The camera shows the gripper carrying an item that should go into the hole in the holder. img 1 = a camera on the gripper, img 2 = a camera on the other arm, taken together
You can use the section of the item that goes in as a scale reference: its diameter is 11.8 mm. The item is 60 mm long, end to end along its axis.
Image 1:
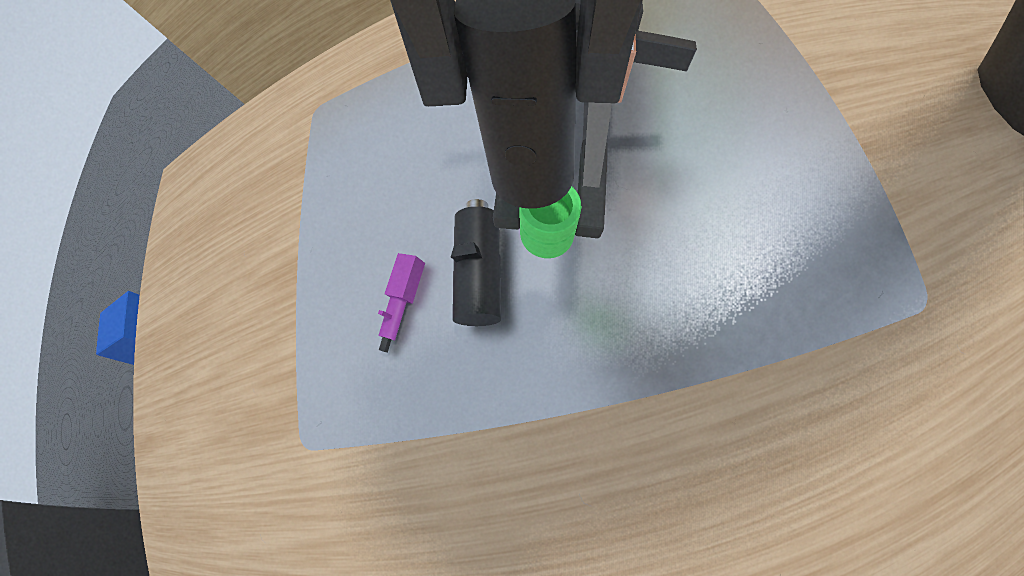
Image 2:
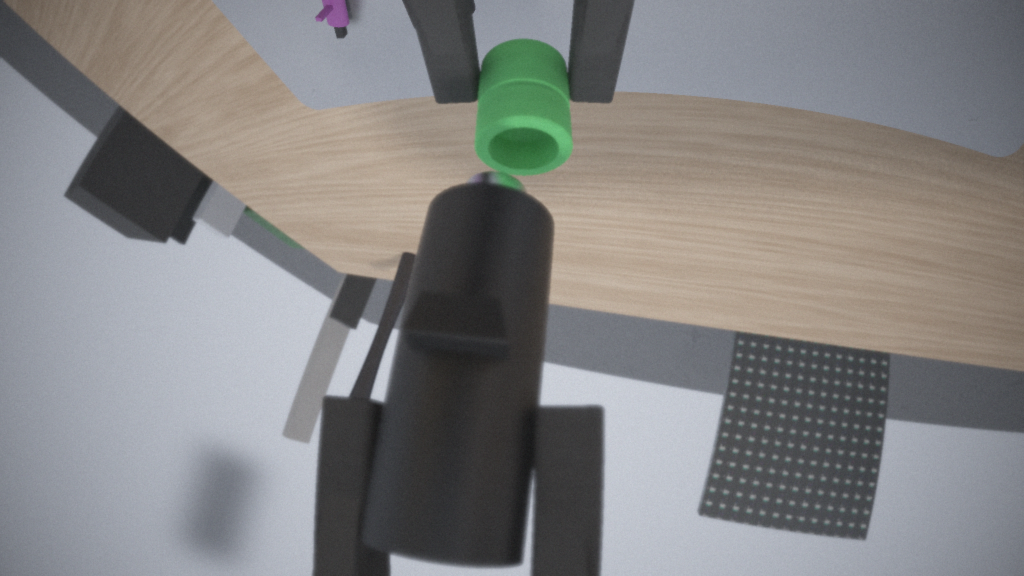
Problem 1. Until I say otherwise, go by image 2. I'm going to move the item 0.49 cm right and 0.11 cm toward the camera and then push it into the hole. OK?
Not yet. Tilt the item's tail end 5° right and 7° away from the camera, pivoting on its leading end. Then make that move, and slide it straight in.
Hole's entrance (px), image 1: (550,204)
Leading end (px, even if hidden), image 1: (534,190)
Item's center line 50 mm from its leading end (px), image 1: (518,42)
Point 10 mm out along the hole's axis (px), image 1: (552,188)
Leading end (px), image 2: (495,191)
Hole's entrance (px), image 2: (523,149)
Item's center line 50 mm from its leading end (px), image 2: (451,483)
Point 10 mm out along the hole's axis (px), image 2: (523,194)
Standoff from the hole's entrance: 0.90 cm
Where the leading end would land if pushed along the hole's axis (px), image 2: (497,152)
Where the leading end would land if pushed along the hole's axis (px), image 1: (533,204)
